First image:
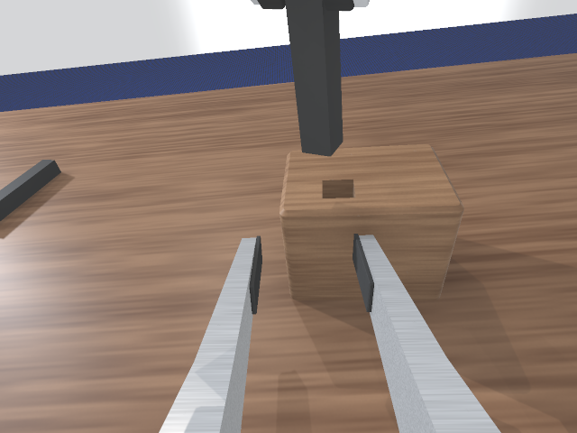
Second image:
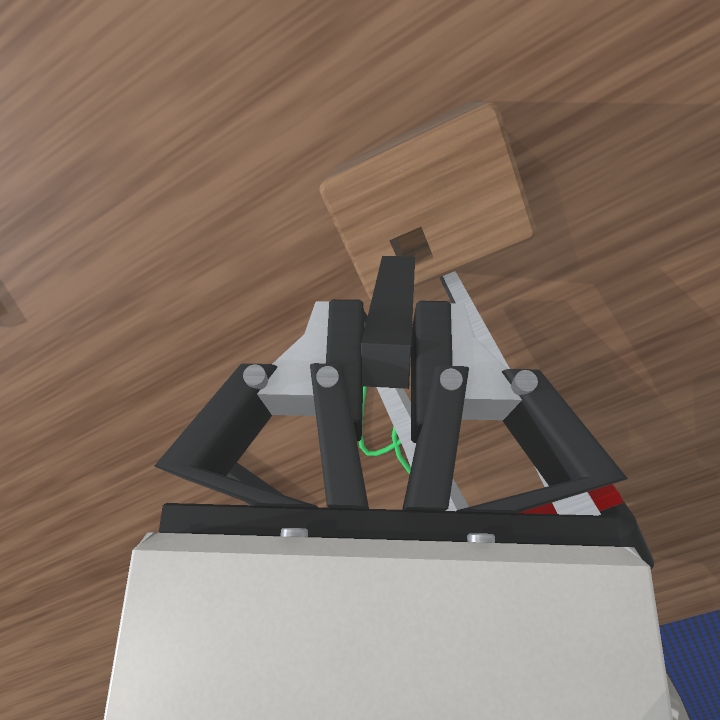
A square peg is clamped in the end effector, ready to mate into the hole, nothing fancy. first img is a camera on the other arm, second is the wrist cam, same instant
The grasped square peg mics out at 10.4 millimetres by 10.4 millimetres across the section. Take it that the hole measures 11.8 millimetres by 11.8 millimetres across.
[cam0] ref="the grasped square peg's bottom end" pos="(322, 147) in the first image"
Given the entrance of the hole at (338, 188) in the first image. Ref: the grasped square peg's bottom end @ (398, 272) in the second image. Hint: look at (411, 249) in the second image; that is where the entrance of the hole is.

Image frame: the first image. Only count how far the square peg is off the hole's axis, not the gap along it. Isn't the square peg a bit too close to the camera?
Yes
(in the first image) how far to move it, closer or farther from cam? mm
farther, 1 mm
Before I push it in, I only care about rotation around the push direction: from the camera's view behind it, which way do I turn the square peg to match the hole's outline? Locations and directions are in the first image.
Counterclockwise
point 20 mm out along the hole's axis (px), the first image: (338, 139)
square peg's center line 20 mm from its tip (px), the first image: (318, 88)
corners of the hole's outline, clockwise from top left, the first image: (322, 180), (353, 179), (356, 197), (322, 198)
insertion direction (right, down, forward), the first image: [0.10, 0.78, 0.62]
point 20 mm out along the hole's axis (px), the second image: (412, 265)
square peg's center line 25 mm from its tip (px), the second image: (394, 299)
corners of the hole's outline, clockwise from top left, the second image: (389, 240), (421, 226), (433, 257), (402, 270)
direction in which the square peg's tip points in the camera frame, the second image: [0.10, -0.46, 0.88]
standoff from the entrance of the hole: 18 mm
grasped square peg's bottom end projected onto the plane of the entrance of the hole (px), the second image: (398, 257)
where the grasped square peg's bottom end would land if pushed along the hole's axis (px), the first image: (324, 190)
